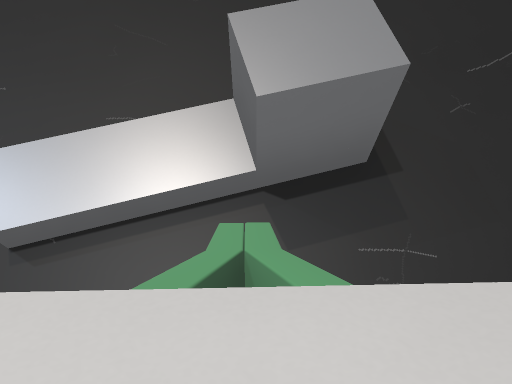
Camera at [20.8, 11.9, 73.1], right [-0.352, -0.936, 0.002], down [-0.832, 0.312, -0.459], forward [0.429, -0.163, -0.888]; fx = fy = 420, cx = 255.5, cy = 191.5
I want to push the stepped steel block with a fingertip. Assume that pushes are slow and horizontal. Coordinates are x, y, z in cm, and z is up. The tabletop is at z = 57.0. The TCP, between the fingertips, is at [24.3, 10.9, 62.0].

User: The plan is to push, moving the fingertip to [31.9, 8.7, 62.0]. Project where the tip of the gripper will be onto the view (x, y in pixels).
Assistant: [228, 50]

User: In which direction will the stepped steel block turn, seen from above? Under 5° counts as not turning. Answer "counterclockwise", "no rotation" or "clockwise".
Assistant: no rotation
